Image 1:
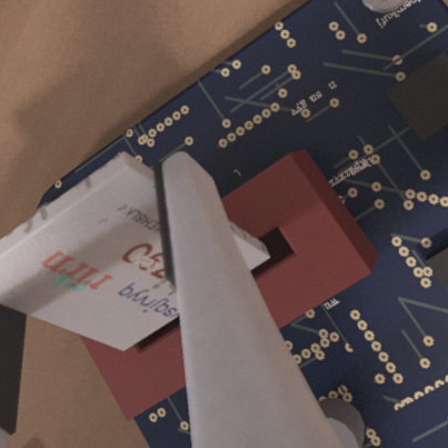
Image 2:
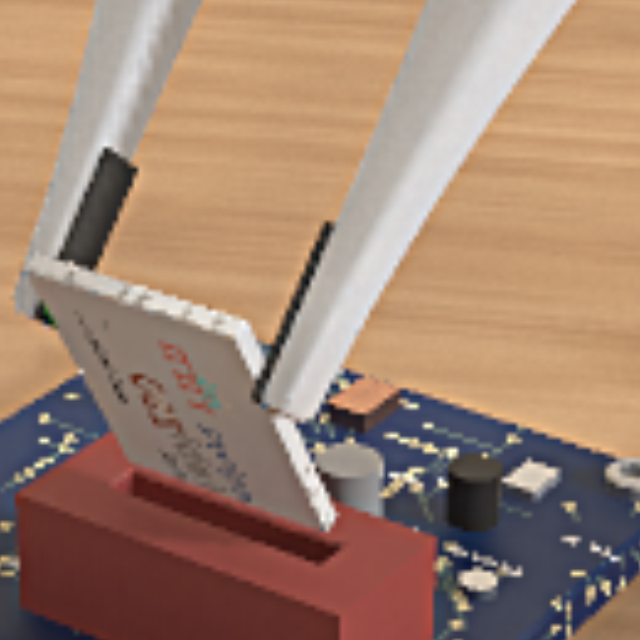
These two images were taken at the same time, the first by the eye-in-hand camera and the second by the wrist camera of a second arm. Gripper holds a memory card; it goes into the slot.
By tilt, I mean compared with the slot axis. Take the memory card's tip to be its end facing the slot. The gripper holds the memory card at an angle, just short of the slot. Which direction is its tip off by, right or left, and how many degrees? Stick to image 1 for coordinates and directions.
Right, 16 degrees
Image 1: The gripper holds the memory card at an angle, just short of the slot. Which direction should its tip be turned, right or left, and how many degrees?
Left, 16 degrees
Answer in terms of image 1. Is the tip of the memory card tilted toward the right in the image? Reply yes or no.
yes
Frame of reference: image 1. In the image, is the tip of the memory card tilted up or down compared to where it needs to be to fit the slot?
down
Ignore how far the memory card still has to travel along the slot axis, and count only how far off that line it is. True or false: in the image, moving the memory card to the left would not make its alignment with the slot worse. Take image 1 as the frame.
False
